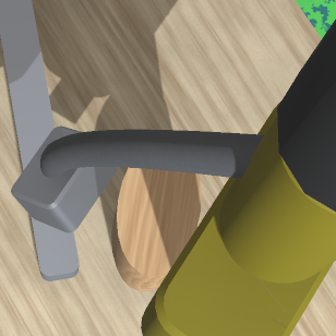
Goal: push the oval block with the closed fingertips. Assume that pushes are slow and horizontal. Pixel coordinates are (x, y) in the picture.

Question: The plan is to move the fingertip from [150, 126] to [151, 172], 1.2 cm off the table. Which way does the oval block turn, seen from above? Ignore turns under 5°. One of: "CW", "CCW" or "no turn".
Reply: no turn
